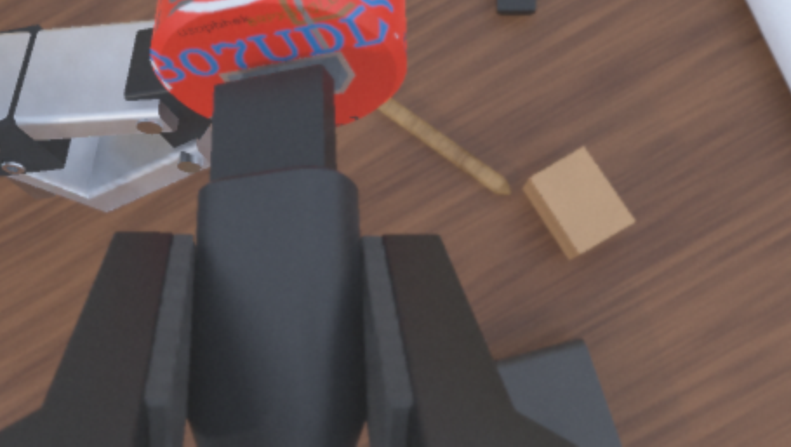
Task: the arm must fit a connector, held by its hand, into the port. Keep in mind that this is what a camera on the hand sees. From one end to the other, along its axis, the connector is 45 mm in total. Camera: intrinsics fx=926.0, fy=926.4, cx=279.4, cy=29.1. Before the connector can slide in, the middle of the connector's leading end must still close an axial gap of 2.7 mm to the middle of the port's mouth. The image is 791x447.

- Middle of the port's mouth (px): (291, 81)
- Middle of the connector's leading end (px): (278, 85)
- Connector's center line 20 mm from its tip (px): (277, 238)
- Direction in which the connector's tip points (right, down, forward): [0.00, -0.86, 0.51]
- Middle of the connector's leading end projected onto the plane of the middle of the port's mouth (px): (279, 67)
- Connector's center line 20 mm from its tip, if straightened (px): (269, 232)
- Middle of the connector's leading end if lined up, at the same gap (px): (290, 99)
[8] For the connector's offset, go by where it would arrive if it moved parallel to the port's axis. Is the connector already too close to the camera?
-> Yes
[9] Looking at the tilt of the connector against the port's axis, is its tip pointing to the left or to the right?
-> Left
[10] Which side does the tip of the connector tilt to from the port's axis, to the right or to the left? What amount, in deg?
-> 3° left
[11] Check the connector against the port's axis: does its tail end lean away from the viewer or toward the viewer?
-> Away
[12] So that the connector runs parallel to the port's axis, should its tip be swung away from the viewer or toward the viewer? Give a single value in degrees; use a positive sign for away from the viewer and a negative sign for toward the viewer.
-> 5
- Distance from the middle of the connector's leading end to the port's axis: 0.36 cm
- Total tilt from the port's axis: 6°
